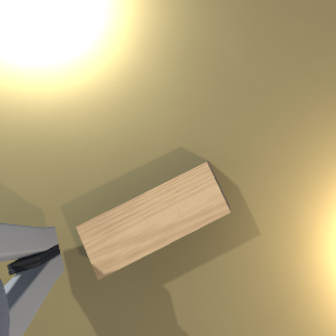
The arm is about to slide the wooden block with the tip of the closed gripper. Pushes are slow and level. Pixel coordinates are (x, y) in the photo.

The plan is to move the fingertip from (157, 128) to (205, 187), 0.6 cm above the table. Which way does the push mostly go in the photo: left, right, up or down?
down

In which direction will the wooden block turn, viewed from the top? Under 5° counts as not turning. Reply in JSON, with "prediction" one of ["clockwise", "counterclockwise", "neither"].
{"prediction": "clockwise"}
